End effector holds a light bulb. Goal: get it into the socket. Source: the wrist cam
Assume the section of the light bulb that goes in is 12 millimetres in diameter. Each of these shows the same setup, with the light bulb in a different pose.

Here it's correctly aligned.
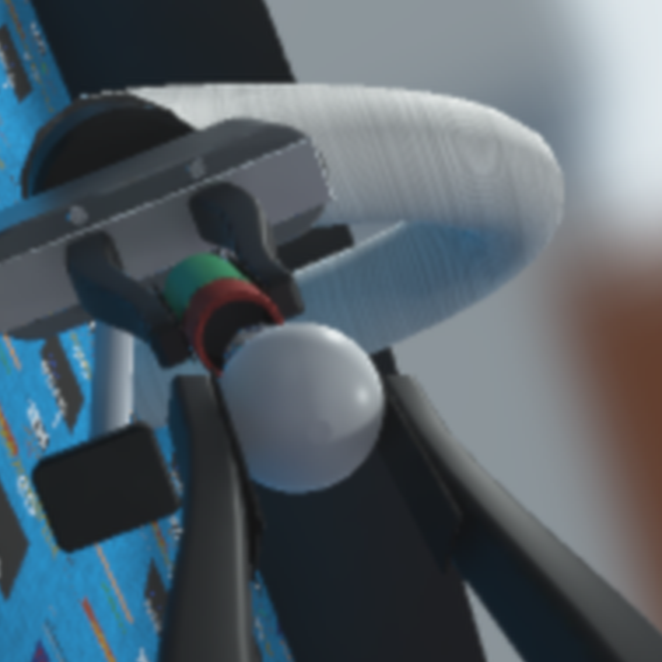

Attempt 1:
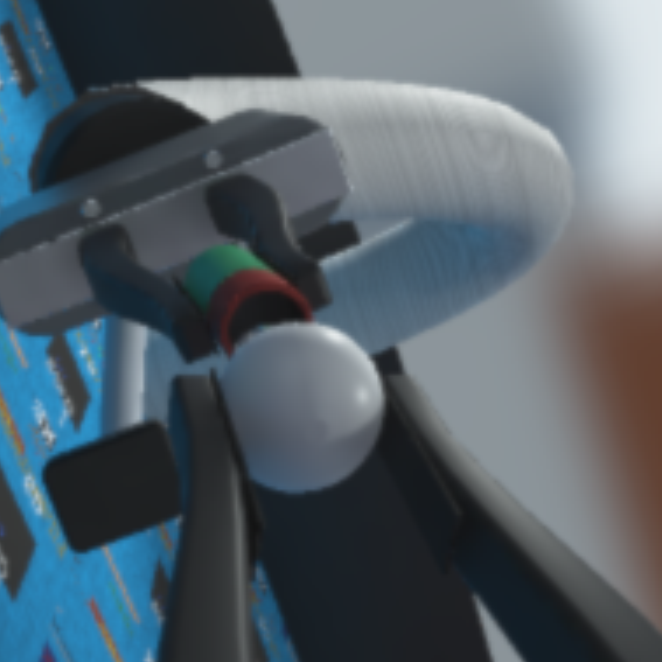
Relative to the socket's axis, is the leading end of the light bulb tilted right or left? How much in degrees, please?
Right, 2°
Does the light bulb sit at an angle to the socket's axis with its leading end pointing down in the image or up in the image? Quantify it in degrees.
0°
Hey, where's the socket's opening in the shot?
(267, 329)
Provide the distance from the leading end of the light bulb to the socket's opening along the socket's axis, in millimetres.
9.6 mm
